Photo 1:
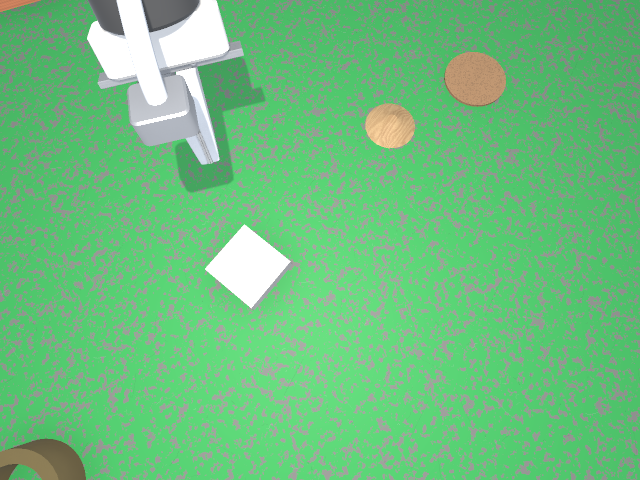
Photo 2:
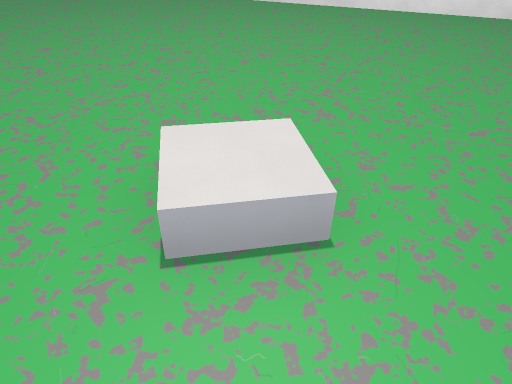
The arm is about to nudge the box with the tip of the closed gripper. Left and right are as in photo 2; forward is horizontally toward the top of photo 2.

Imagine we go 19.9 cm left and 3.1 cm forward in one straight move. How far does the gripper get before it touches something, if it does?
All the way
